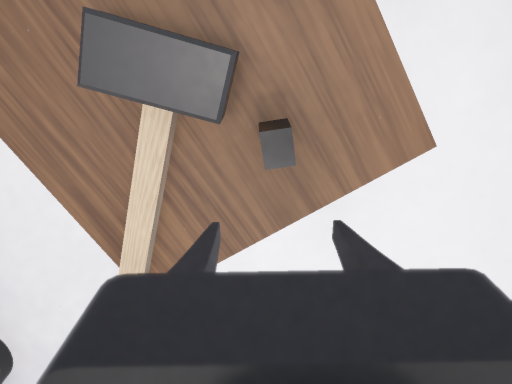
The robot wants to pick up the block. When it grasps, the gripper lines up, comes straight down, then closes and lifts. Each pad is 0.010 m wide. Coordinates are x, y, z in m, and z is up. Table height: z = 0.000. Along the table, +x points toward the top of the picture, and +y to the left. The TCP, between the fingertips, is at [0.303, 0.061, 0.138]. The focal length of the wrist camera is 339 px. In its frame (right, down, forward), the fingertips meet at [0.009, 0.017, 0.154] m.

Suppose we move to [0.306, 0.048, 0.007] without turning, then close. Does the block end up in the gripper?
Yes

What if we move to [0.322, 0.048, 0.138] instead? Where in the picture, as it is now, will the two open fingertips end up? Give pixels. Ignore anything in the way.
[249, 192] and [366, 190]

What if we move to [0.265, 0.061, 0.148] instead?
[221, 313] and [330, 312]

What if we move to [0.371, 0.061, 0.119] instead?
[217, 70] and [337, 68]

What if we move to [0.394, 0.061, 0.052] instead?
[227, 24] and [315, 22]

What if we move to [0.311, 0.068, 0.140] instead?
[202, 217] and [319, 215]

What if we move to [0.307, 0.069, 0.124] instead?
[206, 210] and [310, 208]

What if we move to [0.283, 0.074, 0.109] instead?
[203, 237] and [294, 235]

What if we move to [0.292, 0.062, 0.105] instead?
[224, 221] and [315, 219]
